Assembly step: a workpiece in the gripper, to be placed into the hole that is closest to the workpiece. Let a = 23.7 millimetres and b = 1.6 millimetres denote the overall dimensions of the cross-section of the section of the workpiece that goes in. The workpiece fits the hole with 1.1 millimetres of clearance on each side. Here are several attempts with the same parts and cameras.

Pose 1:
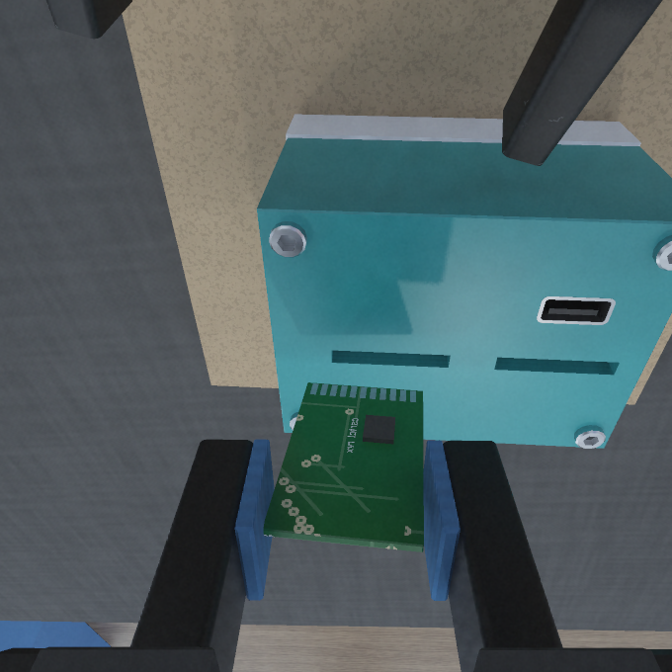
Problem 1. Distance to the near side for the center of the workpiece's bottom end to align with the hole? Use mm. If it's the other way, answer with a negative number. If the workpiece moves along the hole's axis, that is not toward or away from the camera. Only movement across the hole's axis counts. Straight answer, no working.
0
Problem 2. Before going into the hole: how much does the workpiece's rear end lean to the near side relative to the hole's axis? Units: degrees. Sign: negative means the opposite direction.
9
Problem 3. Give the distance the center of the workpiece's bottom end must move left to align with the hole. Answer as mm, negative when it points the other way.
-5
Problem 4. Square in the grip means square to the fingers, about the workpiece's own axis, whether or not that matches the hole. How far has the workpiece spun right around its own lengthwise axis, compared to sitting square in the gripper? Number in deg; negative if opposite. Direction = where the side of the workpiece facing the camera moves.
0
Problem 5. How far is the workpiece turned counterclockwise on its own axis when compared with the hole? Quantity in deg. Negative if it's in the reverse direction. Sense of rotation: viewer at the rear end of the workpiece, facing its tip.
1
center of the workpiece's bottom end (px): [364, 389]
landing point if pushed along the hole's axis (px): [366, 357]
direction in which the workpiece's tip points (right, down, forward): [0.12, -0.50, 0.86]
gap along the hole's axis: 9 mm

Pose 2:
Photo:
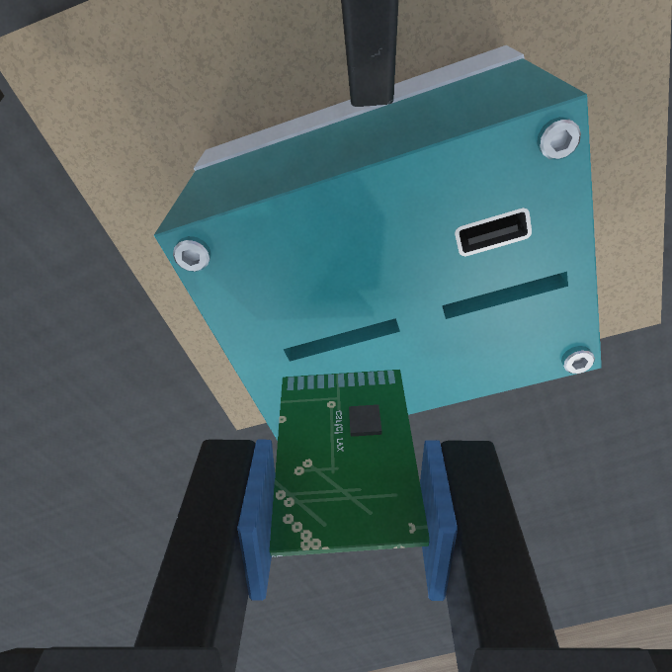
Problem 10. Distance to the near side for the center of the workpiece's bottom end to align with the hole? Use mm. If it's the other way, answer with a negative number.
0
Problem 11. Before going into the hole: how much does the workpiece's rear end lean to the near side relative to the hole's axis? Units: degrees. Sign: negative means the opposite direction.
-4
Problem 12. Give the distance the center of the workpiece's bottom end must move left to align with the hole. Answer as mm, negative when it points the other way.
0
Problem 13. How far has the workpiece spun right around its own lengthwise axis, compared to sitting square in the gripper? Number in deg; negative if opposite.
-3
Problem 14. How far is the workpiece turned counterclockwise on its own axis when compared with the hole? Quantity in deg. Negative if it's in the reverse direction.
-15
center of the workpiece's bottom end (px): [341, 375]
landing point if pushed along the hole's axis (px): [341, 341]
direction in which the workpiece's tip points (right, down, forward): [-0.05, -0.63, 0.77]
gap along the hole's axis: 11 mm

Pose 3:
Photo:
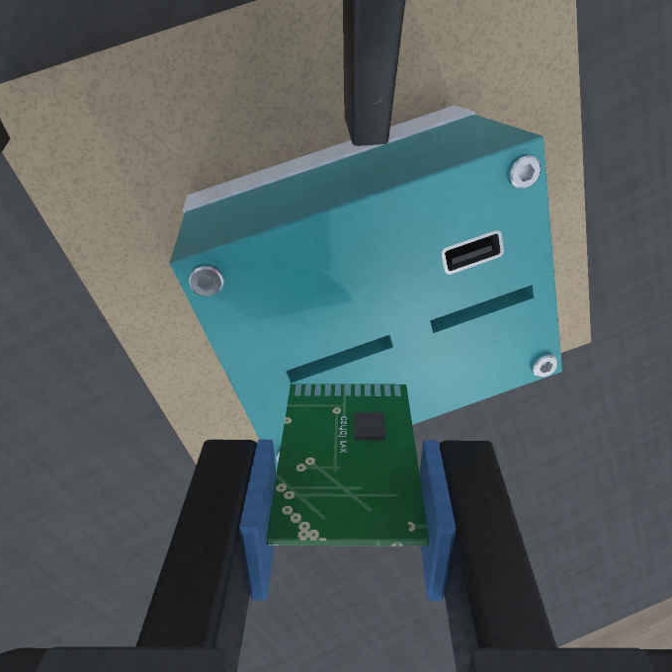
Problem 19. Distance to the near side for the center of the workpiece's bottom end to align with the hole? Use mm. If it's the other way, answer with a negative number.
-4
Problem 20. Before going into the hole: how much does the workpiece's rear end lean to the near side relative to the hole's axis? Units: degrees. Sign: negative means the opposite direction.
0
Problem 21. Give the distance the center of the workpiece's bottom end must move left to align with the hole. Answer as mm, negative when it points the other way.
0
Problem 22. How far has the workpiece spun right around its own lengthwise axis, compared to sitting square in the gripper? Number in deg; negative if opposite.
0
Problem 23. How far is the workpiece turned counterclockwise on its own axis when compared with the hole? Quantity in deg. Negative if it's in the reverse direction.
-16
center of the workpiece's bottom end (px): [348, 386]
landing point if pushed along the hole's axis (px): [335, 346]
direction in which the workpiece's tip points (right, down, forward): [0.00, -0.52, 0.85]
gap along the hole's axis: 16 mm
